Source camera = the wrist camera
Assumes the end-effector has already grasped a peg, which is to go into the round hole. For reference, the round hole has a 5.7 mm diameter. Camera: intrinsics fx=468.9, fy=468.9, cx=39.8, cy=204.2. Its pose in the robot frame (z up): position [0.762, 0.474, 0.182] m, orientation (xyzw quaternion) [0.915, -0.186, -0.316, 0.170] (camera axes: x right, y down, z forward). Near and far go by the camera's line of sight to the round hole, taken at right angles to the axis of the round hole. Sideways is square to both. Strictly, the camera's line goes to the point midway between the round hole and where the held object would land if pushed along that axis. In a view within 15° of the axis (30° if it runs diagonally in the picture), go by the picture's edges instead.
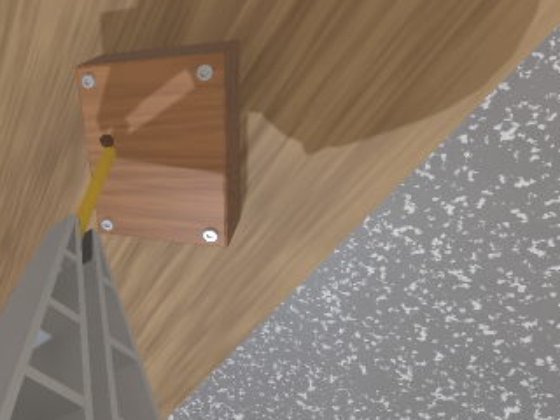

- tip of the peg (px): (110, 149)
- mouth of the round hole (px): (106, 141)
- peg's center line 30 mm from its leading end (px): (83, 216)
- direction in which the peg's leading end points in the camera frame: [0.38, -0.81, 0.45]
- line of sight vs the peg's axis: 54 degrees
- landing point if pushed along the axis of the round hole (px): (116, 144)
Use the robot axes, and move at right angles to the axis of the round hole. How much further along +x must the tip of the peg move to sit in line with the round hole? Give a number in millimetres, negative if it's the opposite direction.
-3.3
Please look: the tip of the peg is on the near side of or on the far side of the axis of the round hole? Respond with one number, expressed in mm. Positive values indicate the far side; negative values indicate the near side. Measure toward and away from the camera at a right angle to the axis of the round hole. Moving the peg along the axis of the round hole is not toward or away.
-2.5
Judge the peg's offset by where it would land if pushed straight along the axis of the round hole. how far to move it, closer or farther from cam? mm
farther, 2.5 mm
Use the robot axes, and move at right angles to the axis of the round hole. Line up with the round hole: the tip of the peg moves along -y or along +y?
+y
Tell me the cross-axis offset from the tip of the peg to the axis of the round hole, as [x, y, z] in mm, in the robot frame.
[-3.3, 2.7, 0.0]
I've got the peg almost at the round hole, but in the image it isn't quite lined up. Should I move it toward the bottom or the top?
top
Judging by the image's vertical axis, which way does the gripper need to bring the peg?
Up
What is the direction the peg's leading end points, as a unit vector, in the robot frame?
[0.17, 0.45, -0.88]
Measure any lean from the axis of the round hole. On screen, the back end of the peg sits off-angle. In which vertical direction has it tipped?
Down
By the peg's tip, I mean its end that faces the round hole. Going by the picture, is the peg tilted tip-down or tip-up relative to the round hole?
tip-up
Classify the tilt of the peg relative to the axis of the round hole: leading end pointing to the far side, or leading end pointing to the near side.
near side
